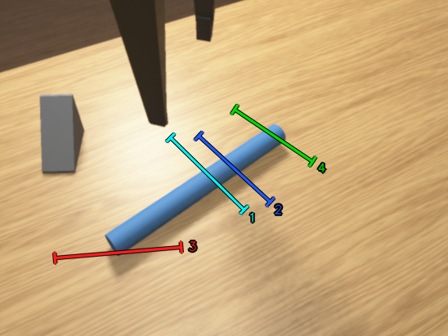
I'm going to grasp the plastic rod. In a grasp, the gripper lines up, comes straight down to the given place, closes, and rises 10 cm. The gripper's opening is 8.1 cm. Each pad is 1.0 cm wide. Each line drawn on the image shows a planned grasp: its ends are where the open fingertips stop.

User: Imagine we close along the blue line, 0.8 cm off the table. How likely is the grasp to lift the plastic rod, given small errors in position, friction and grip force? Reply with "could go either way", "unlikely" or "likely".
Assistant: likely
